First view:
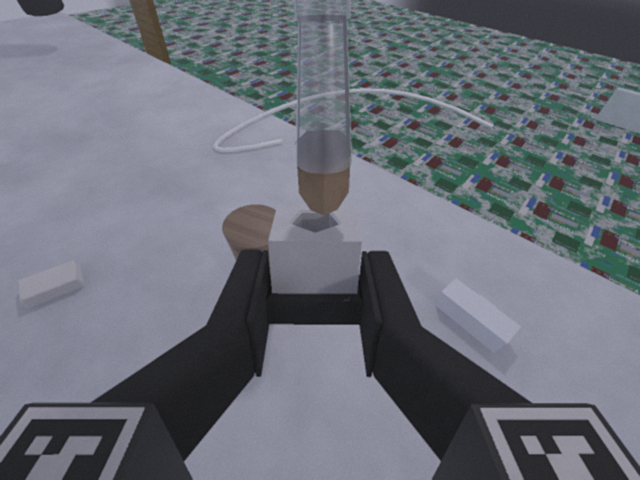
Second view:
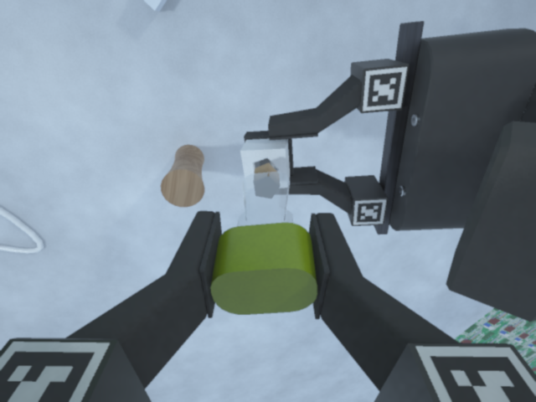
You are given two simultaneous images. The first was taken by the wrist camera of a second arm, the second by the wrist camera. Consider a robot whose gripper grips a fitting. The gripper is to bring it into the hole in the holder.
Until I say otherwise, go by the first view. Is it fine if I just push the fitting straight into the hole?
Not yet. Tilt the fitting's tail end 7.4° to the far side, pivoting on its tip. Shift the fitting 1.9 mm left and 1.4 mm to the far side. Then slide it straight in.
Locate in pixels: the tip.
[323, 207]
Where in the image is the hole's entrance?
[315, 219]
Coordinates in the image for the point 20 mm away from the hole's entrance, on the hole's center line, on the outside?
[316, 133]
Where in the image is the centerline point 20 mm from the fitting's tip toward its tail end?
[323, 118]
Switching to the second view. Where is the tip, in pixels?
[266, 169]
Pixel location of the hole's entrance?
[264, 169]
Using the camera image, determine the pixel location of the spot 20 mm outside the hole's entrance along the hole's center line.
[257, 191]
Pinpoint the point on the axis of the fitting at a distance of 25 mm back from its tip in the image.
[265, 200]
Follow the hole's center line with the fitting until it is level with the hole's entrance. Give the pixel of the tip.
[267, 165]
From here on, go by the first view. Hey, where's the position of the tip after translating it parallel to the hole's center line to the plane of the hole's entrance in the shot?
[323, 222]
